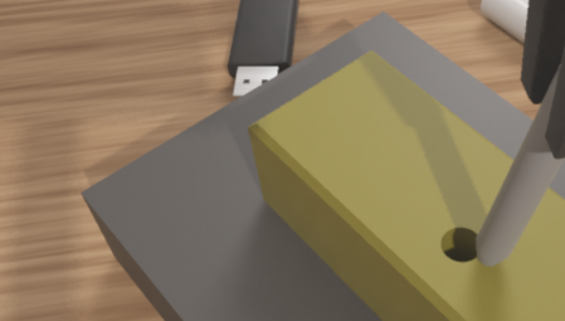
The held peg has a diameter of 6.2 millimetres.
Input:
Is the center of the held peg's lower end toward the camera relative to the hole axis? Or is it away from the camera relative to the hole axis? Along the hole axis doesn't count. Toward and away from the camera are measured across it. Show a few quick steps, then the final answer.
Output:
Leading end at (488, 256), hole at (461, 244)
Gap along the axis ≈ 0.5 mm
Pushed straight in, it lands at (487, 257)
Its miss has a component of 8.9 px toward the camera
Scale that way ≈ 4.97 px/mm
Offset = 8.9 / 4.97 = 1.8 mm
Answer: toward
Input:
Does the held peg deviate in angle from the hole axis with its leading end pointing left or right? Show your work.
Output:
Leading end at (488, 256)
20 mm back along its center line: (524, 186)
If it were straight, that would be at (500, 185)
The difference has a component of 24.2 px right
At about 6.8 px/mm, that's 24.2 / 6.8 = 3.6 mm
Its upper end leans asin(3.6 / 20) = 10° that way, so its leading end points left
Answer: left
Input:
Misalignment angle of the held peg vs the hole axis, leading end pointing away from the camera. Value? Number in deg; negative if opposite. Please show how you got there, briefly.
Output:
Leading end at (488, 256)
20 mm back along its center line: (524, 186)
If it were straight, that would be at (500, 185)
The difference has a component of 3.9 px away from the camera
At about 5.31 px/mm, that's 3.9 / 5.31 = 0.7 mm
Its upper end leans asin(0.7 / 20) = 2° that way, so its leading end points toward the camera
Answer: -2
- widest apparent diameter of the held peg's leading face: 23 px
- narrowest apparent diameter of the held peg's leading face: 18 px
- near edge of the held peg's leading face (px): (486, 265)
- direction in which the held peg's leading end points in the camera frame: [-0.17, 0.62, 0.76]
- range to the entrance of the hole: 13.5 cm
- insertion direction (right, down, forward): [0.01, 0.63, 0.77]
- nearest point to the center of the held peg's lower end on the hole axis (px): (461, 242)
